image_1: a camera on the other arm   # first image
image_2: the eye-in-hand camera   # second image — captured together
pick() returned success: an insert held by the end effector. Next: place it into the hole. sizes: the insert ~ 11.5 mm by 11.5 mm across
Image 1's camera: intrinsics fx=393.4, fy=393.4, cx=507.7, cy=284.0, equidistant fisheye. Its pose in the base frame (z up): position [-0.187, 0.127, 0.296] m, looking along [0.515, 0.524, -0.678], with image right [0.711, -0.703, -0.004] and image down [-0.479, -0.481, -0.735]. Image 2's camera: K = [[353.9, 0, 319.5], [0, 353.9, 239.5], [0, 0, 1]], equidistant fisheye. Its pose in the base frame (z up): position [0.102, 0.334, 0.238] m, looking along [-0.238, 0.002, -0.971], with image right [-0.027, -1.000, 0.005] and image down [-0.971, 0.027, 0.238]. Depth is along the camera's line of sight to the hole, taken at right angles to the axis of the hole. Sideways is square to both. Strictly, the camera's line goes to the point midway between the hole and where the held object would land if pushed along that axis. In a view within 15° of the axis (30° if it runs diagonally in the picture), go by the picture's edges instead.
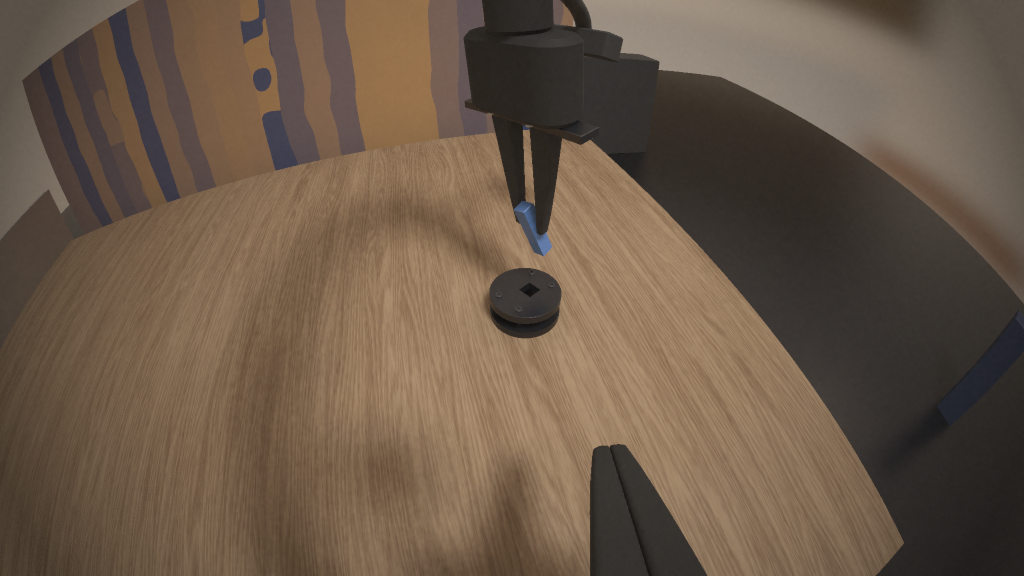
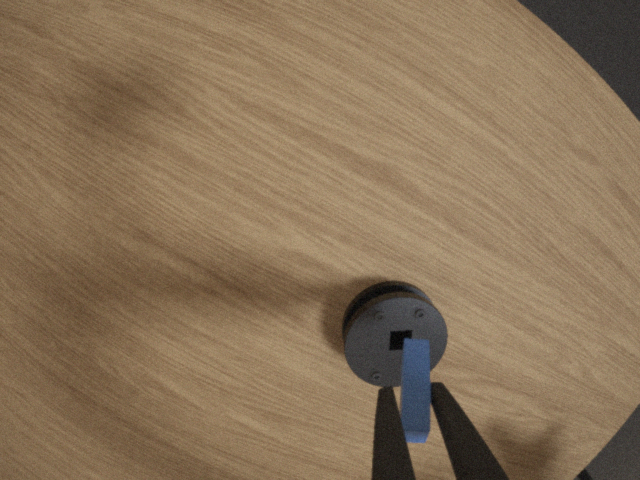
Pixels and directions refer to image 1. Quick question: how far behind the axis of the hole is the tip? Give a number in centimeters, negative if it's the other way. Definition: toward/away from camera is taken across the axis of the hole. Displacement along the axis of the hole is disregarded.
1.3
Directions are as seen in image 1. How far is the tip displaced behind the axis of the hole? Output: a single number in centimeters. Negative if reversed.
1.3
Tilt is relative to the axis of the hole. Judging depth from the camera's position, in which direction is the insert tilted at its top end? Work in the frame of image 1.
Toward the camera's position
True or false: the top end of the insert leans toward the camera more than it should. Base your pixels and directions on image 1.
True
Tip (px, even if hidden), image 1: (543, 250)
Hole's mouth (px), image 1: (529, 289)
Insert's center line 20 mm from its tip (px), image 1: (535, 232)
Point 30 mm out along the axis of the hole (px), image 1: (530, 262)
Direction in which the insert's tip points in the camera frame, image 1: [0.37, 0.63, 0.68]
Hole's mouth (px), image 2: (400, 340)
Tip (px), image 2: (415, 346)
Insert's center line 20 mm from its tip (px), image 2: (415, 380)
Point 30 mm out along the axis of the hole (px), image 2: (412, 369)
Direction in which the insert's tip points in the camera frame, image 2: [0.19, -0.53, 0.83]
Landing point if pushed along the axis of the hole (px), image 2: (400, 315)
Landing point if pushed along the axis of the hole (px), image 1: (541, 280)
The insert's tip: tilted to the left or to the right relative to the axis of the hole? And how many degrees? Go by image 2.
18° right
